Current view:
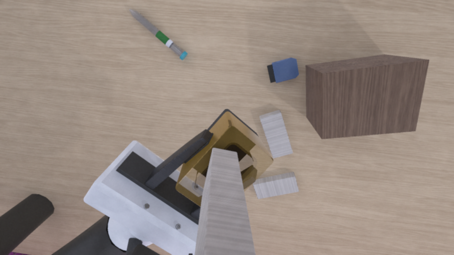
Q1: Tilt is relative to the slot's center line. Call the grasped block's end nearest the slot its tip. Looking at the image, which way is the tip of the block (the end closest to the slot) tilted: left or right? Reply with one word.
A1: right
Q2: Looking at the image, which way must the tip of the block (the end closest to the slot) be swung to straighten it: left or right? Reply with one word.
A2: left
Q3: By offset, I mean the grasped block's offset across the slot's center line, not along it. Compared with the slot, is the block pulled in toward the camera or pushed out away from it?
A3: Pulled in
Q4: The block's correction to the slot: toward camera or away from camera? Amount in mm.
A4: Away from camera, 2 mm.
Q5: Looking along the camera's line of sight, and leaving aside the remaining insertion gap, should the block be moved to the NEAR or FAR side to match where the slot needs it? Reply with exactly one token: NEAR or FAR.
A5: FAR
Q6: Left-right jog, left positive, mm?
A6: -3 mm
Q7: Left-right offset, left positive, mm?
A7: 3 mm
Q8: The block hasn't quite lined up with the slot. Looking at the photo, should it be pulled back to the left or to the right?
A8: It should be pulled back to the right.
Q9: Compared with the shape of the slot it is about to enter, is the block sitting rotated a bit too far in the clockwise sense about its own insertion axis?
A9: No
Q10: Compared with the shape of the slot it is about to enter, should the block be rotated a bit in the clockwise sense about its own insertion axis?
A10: Yes
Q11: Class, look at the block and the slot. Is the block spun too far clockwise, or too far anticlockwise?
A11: anticlockwise
